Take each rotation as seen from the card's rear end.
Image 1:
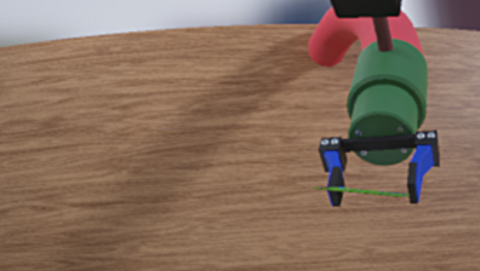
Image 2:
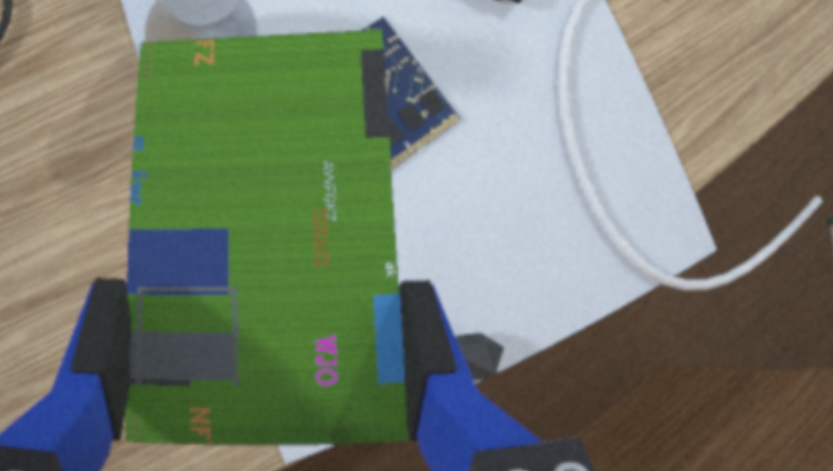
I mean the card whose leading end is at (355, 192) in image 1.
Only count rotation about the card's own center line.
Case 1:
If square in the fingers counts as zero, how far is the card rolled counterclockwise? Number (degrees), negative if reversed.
8
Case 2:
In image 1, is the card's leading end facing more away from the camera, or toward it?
toward
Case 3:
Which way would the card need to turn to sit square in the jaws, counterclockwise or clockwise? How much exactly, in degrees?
clockwise, 8°
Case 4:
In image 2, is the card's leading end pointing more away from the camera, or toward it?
away
